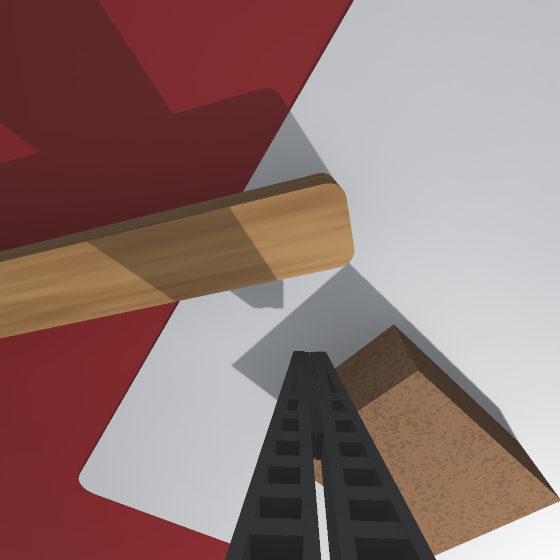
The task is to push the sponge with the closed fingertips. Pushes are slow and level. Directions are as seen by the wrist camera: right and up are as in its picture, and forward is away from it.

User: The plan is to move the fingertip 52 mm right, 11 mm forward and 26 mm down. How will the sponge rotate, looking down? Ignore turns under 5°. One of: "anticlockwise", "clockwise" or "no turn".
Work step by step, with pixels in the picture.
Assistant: The push goes from (309, 363) to (425, 415).
In the picture, it goes mostly right.
The center of mass is at (414, 450). Projected to the push's height, it's at (418, 461).
The push's line passes above the center of mass.
Pushing right, above the center of mass, turns it clockwise.
Answer: clockwise
